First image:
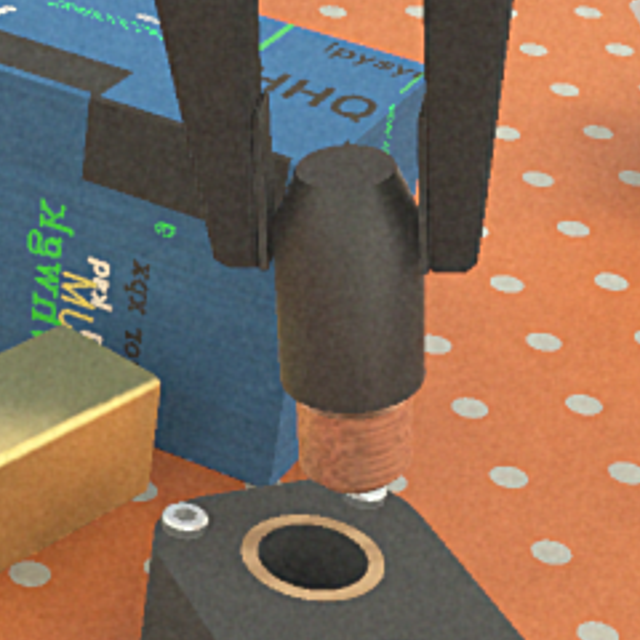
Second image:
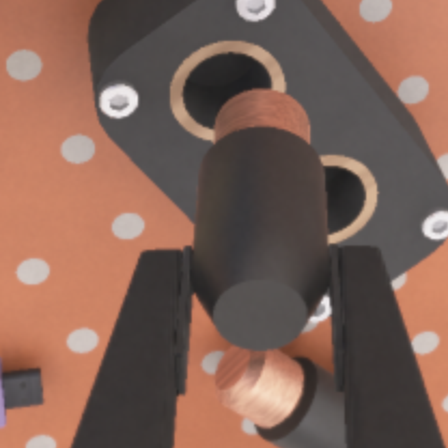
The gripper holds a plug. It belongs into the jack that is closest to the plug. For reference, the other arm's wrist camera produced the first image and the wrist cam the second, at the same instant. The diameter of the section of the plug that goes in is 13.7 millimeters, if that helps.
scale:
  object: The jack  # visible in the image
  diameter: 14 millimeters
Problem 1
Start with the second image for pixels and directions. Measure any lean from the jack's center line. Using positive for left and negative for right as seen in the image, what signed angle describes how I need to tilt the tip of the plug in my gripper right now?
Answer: 10°
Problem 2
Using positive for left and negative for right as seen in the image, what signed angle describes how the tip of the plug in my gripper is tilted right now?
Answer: -10°
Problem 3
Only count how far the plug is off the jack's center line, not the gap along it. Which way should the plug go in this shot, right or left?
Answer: It should go left.
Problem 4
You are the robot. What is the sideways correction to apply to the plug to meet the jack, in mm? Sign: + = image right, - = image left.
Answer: -3.7 mm
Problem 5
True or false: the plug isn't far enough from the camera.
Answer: True
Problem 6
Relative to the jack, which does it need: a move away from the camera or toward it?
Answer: away
